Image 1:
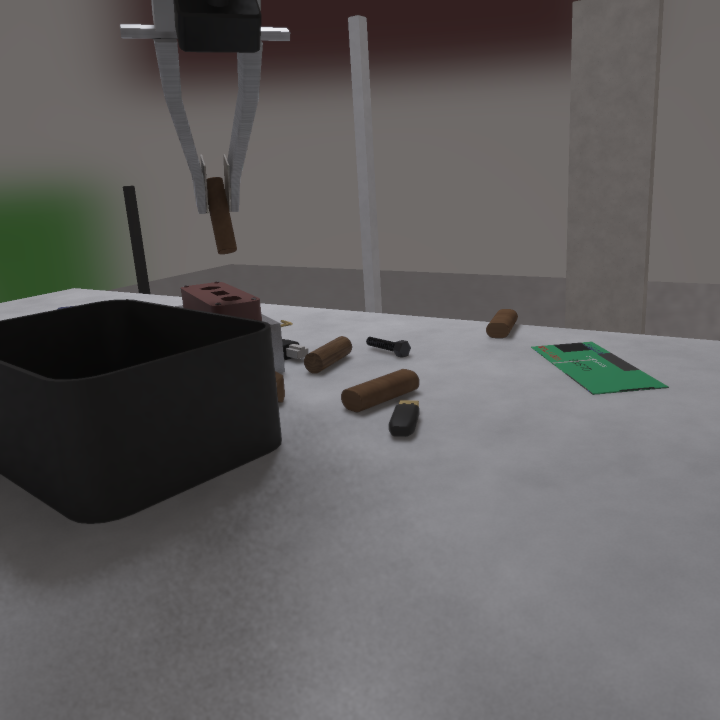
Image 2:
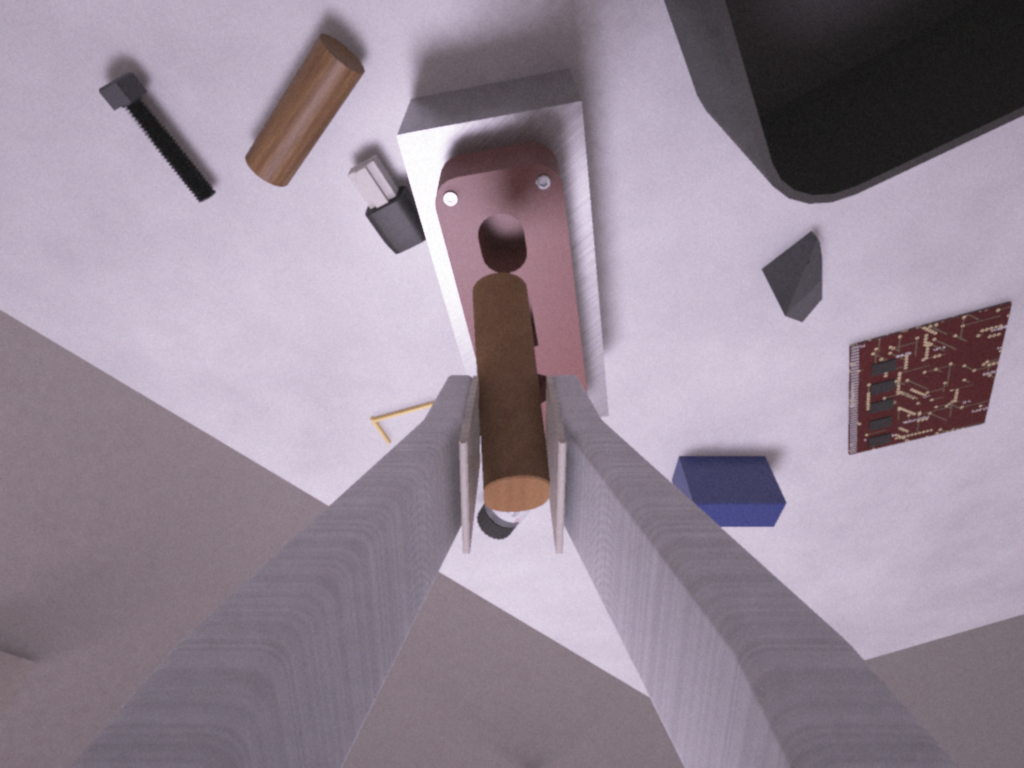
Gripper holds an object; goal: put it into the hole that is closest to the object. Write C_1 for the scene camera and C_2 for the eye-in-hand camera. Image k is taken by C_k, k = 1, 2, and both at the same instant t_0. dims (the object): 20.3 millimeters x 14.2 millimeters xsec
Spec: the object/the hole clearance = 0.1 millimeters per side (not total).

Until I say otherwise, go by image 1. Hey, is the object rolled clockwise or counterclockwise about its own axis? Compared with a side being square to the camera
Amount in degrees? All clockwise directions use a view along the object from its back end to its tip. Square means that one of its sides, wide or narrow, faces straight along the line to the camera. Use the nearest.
6° counterclockwise
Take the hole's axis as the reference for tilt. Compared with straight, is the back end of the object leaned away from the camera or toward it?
Away from the camera
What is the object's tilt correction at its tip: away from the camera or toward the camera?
The tip needs 17° away from the camera.
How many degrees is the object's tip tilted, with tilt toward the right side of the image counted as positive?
5°
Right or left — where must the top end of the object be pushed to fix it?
It must be pushed to the right.
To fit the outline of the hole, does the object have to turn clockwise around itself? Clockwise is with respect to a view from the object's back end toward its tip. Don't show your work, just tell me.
no
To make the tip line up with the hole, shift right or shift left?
left
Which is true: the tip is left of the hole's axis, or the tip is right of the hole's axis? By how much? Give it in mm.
1.4 mm right
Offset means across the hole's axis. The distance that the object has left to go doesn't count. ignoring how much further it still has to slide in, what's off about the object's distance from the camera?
it's too close
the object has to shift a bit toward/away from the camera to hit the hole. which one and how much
away, 3.8 mm
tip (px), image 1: (227, 251)
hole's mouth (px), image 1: (231, 298)
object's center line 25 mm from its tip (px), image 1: (220, 219)
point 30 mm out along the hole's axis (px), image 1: (226, 260)
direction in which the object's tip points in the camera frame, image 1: [0.20, 0.98, 0.01]
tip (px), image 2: (499, 298)
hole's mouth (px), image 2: (502, 244)
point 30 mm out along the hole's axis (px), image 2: (503, 296)
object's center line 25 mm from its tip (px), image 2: (506, 378)
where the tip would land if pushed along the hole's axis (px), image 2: (499, 233)
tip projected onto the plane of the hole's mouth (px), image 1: (233, 299)
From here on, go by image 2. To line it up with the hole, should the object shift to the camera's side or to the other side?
the other side
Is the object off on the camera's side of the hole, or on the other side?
the camera's side
